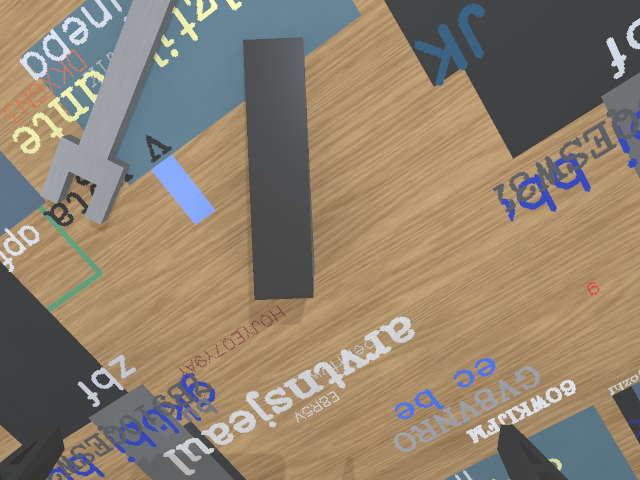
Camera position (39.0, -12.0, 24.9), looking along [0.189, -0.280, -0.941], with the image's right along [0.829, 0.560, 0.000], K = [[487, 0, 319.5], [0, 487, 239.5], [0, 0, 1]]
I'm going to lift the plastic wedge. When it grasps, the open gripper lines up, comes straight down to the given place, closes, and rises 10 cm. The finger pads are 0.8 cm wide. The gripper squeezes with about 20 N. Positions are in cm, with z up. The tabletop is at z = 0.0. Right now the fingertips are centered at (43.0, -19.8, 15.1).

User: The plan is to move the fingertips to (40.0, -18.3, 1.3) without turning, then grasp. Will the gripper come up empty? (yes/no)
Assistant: no

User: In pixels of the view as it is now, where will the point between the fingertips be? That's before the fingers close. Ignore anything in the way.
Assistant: (267, 189)
